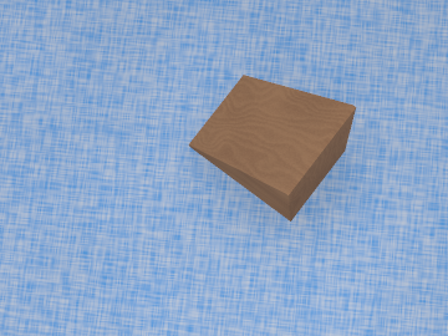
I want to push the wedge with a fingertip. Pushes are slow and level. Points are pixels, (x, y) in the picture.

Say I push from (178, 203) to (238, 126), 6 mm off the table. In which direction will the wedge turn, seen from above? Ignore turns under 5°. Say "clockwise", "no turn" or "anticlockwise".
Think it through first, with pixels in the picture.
In the picture, it goes mostly up.
The center of mass is at (280, 147). Projected to the push's height, it's at (281, 155).
The push's line passes left of the center of mass.
Pushing up, left of the center of mass, turns it clockwise.
Answer: clockwise
